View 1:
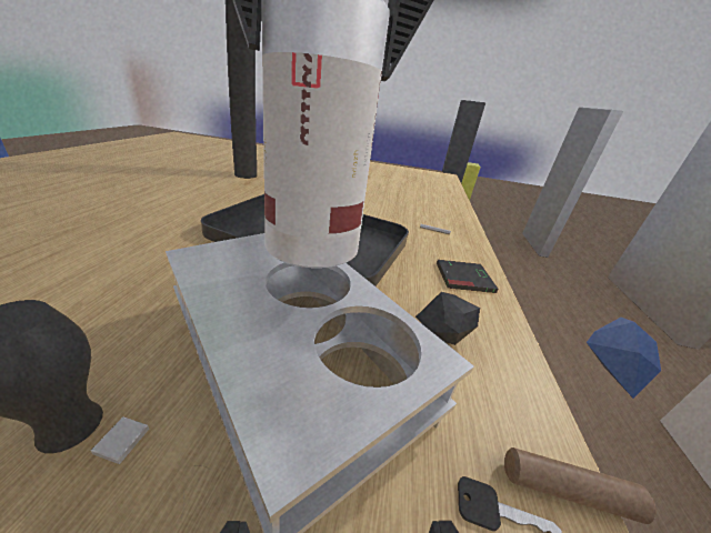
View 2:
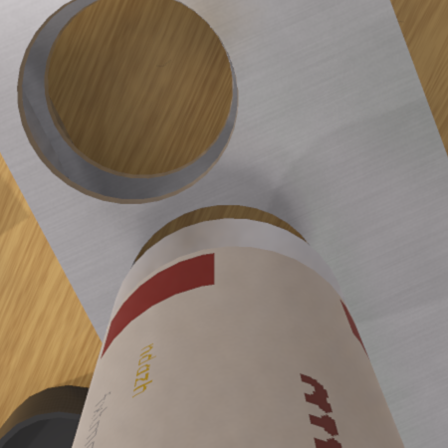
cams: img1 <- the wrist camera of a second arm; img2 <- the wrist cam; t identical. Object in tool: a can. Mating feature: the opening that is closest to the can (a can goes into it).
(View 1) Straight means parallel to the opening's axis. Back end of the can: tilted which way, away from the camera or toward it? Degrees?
Away from the camera, 4.4°
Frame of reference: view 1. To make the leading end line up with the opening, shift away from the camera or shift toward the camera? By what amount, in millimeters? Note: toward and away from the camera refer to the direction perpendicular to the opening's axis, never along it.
away, 7.7 mm
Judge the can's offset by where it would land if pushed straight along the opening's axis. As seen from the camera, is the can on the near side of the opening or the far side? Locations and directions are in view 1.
near
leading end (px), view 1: (312, 248)
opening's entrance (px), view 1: (308, 280)
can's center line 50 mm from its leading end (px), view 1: (316, 174)
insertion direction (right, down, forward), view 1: [-0.10, 0.86, 0.50]
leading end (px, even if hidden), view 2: (230, 324)
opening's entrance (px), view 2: (226, 302)
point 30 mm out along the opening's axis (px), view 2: (230, 345)
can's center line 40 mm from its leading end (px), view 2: (235, 418)
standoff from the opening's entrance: 32.8 mm
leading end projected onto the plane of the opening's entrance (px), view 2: (226, 279)
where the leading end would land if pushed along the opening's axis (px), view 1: (310, 286)
